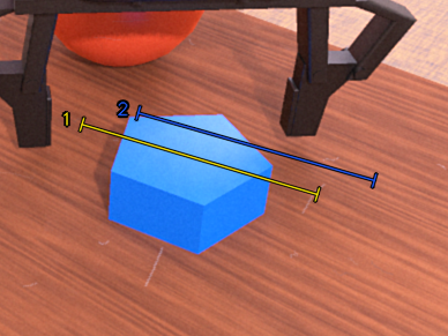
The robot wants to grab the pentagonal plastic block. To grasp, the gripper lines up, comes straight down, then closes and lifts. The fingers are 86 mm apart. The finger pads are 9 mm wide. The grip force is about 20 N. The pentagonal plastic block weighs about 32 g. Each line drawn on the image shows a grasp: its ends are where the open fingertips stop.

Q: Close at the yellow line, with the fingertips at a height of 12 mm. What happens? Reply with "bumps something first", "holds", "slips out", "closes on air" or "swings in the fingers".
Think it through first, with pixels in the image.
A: Open fingertips: (82, 124) and (317, 194)
Way in: clear.
The fingers overlap it by 8 mm from their tips.
Width at the pads: 52 mm
Once gripped, the pads press on it head-on.
Weight: about 32 g
Center of mass: (185, 177), 9 mm horizontally from the middle of where it's gripped
The pads can hold that.
Answer: holds
